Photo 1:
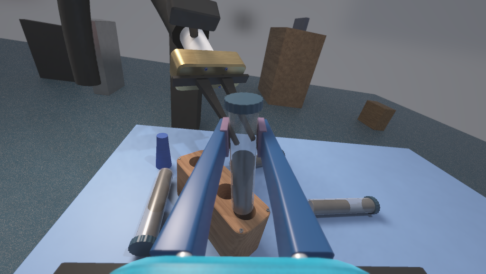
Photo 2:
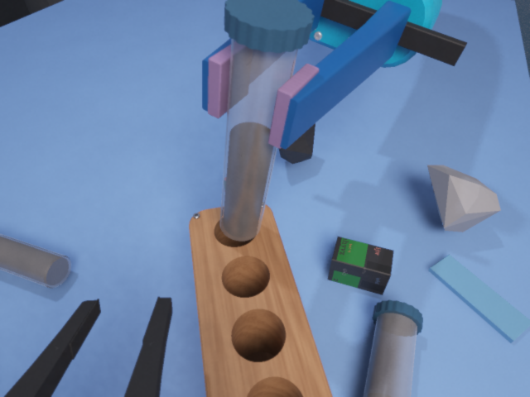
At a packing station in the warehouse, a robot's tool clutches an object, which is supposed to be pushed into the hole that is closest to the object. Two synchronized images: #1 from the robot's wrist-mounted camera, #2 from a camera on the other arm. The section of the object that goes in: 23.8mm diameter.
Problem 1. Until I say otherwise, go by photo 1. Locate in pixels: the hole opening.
[244, 209]

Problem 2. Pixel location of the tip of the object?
[242, 206]

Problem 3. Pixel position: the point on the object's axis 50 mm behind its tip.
[242, 170]

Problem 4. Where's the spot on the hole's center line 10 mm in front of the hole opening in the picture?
[246, 203]

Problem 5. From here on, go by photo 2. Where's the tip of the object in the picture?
[240, 224]

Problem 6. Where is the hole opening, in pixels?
[235, 229]

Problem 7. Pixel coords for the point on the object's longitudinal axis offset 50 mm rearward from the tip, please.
[248, 163]

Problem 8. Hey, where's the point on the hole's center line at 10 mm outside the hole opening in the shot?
[234, 218]

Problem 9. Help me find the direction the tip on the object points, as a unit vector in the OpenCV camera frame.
[-0.13, 0.64, 0.75]

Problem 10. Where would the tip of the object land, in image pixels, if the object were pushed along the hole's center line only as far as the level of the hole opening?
[240, 231]

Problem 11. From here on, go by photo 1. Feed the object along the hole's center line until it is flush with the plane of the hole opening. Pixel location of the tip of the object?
[241, 209]

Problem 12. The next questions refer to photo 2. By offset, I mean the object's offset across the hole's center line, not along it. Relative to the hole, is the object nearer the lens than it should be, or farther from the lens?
Nearer

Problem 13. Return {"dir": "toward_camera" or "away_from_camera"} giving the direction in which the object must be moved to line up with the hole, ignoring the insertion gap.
{"dir": "away_from_camera"}

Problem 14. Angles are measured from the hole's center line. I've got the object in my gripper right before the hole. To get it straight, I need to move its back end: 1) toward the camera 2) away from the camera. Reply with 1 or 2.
2

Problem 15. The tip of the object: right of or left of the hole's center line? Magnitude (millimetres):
Right, 2.9 mm

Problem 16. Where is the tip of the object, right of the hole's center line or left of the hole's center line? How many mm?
Right, 2.9 mm

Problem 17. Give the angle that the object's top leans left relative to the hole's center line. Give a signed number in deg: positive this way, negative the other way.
-8

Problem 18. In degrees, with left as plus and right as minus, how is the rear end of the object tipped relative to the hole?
-8°

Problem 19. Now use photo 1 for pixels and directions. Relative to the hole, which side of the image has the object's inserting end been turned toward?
Right

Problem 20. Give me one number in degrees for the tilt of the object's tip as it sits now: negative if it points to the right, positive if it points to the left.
-9°
